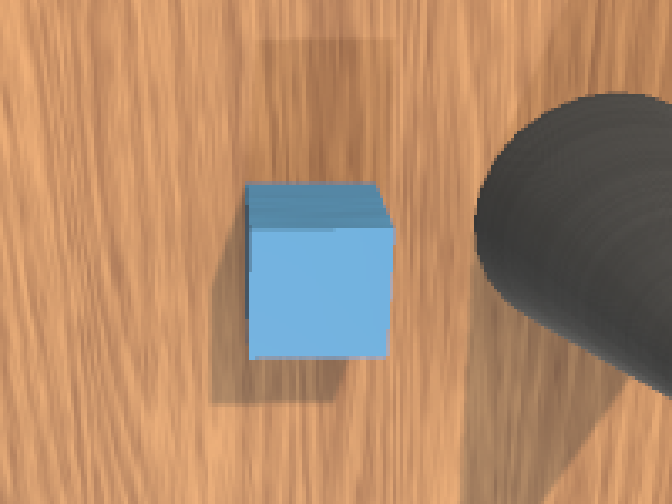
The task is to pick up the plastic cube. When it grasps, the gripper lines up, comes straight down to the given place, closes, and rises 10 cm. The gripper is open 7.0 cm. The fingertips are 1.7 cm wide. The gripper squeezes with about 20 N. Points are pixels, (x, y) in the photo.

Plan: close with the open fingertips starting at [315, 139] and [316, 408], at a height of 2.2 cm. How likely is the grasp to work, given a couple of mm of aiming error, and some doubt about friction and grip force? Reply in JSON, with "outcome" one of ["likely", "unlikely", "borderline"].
{"outcome": "likely"}
